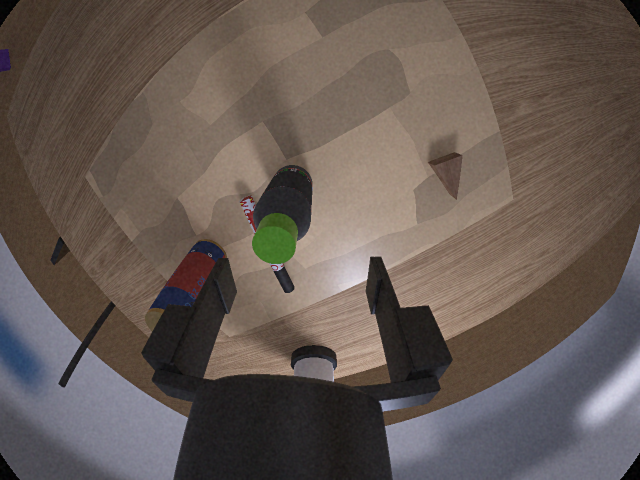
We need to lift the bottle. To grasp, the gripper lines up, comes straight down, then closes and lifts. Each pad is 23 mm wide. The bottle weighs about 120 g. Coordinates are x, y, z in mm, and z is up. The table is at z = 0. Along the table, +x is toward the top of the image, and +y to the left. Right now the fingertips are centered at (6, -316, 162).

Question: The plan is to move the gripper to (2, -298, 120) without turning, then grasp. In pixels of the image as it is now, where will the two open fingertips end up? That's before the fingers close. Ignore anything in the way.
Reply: (227, 241) and (328, 240)

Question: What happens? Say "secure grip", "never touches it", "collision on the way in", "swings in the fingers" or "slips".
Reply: secure grip
